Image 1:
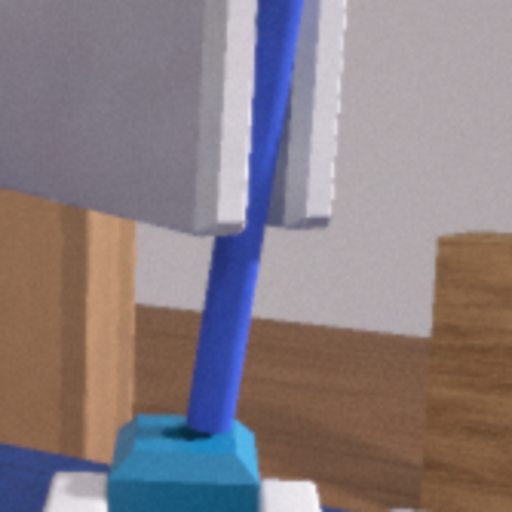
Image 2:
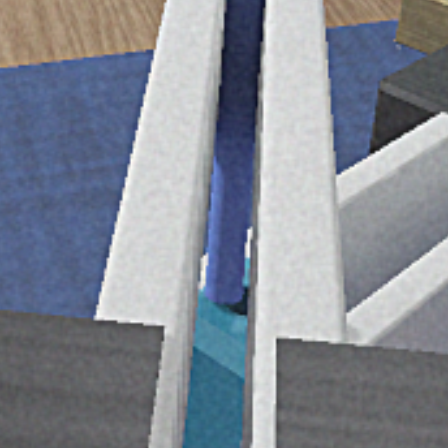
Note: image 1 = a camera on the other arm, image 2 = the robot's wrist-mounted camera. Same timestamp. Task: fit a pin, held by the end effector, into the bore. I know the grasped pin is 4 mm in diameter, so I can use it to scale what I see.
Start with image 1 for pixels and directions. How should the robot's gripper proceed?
Swing the pin's tail end 6° left and 8° away from the camera, pivoting on its tip. Shift the pin 2 mm left and 1 mm toward the camera. Then push it straight in.
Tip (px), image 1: (208, 423)
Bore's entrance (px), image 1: (186, 432)
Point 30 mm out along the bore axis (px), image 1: (200, 73)
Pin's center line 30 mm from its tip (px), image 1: (265, 75)
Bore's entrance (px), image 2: (246, 300)
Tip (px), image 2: (223, 294)
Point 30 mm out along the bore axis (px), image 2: (267, 41)
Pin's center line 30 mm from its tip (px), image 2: (244, 15)
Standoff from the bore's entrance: 0 mm
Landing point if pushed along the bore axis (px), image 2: (223, 298)
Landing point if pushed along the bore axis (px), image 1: (208, 429)
